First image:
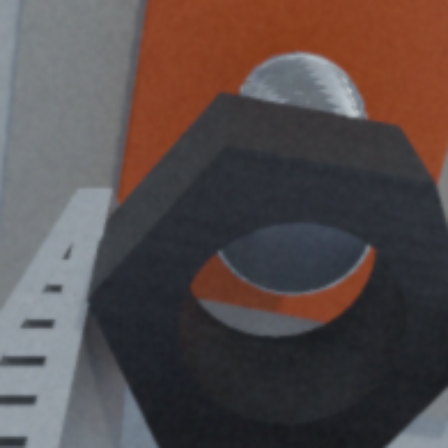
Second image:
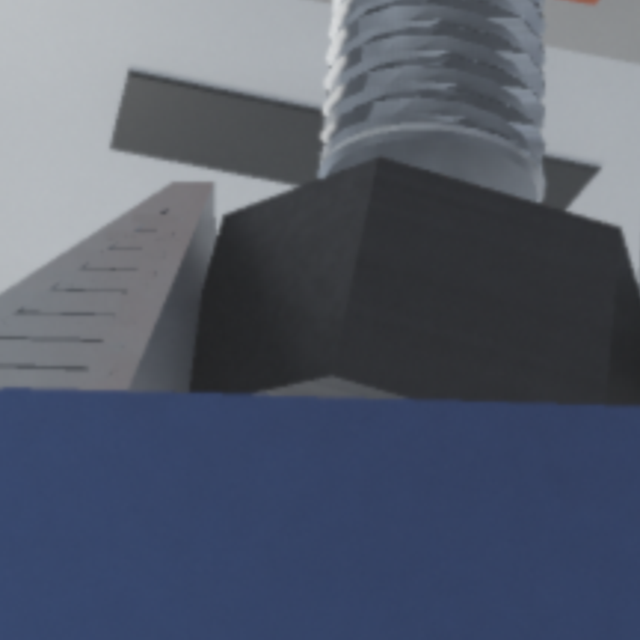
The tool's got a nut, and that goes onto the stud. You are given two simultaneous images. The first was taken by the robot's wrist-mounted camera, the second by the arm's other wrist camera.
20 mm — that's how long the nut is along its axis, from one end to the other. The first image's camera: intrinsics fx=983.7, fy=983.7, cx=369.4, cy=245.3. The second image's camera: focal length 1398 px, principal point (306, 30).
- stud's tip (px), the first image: (292, 222)
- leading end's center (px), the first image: (279, 251)
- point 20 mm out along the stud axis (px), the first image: (288, 288)
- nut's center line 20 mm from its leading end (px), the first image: (294, 326)
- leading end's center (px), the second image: (440, 274)
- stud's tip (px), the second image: (429, 193)
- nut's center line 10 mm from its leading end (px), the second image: (423, 370)
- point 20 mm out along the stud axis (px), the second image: (421, 382)
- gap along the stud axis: 9.0 mm
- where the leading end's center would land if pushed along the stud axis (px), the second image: (443, 193)
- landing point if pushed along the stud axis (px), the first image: (282, 223)
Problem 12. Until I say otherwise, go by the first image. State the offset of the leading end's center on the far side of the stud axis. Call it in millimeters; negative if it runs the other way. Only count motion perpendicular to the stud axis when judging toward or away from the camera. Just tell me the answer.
0.3
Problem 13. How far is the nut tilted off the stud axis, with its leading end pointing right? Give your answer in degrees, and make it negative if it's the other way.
-7
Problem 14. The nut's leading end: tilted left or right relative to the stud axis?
left
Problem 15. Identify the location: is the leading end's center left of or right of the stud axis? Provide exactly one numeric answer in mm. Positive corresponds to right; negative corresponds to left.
-1.4
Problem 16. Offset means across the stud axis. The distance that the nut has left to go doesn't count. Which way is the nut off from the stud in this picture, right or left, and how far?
Left, 1.4 mm
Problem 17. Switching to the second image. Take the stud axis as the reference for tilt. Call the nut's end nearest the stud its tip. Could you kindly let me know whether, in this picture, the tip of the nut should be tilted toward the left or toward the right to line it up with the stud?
The tip should be tilted toward the left.
